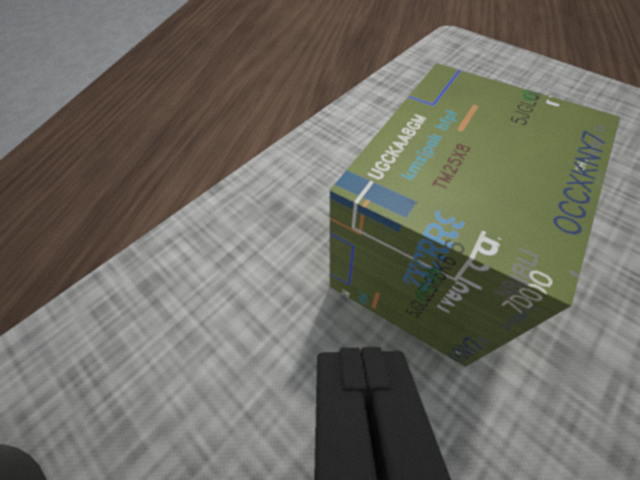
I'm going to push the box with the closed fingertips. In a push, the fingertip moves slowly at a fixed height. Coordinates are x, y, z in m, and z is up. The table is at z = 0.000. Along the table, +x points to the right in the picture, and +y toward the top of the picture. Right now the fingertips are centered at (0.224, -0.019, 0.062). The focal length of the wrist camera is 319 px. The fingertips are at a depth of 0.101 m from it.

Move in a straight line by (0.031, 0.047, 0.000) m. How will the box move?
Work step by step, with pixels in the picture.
The push goes from (360, 379) to (430, 249).
In the picture, it goes mostly up.
The center of mass is at (450, 215). Projected to the push's height, it's at (465, 188).
The push's line passes through the center of mass.
Pushing up, through the center of mass, slides it with almost no turn.
Answer: It slides along with almost no turn.

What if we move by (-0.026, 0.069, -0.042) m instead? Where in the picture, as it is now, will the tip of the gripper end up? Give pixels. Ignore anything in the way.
(297, 257)

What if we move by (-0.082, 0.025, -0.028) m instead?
(163, 330)

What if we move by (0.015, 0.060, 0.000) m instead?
(386, 223)

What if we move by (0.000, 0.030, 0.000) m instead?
(354, 291)

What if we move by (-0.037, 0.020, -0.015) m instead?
(260, 332)

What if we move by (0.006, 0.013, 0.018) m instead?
(381, 320)

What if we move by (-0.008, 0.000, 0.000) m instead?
(335, 379)

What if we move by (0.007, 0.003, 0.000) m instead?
(379, 367)
